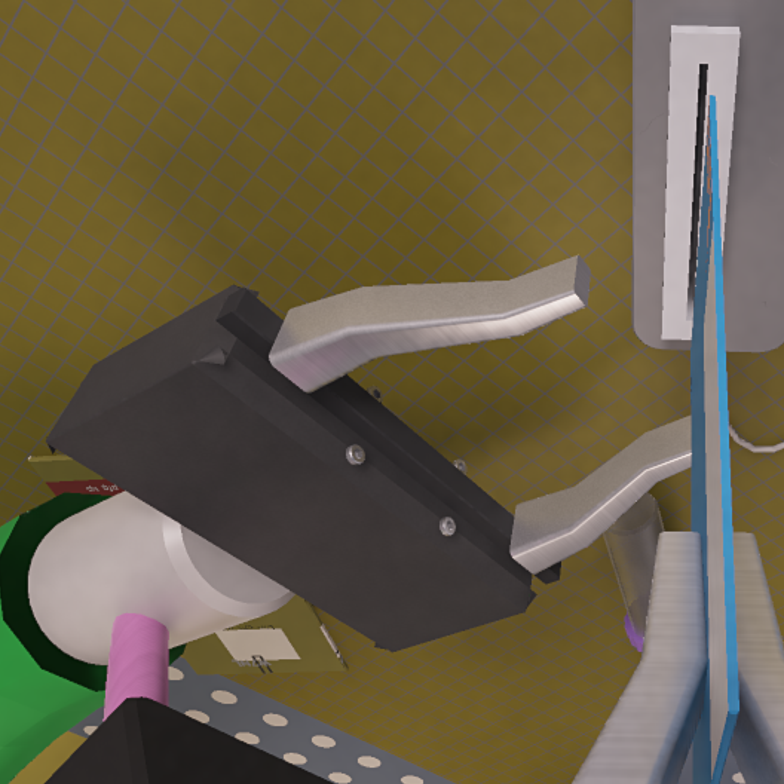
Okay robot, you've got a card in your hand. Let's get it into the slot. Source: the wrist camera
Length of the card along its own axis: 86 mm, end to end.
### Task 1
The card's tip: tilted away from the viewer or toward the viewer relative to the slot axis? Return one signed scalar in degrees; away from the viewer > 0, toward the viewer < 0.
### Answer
-11
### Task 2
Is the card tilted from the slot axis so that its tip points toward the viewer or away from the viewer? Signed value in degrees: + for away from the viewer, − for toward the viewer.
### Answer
-11
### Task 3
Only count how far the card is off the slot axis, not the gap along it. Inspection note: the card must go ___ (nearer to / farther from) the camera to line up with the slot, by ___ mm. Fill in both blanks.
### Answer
Farther from, 8.3 mm
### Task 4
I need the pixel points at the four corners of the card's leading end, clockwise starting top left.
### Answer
(708, 103), (715, 103), (695, 345), (690, 345)
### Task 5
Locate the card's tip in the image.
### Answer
(701, 241)
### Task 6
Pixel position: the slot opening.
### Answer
(696, 205)
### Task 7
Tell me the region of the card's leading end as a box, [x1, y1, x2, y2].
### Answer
[690, 103, 715, 345]
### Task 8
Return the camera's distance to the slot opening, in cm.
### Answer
17.5 cm
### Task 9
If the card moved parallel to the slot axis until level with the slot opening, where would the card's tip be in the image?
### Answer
(699, 165)
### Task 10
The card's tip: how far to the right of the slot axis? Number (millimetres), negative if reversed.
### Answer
+0.8
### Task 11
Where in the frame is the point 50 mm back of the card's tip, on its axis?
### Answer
(705, 503)
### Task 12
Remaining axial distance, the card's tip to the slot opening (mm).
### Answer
27.3 mm
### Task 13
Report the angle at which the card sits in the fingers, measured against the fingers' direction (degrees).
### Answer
11°
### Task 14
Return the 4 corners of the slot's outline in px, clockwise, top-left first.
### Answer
(699, 68), (707, 68), (693, 317), (686, 317)
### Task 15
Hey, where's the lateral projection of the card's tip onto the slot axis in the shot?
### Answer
(697, 284)
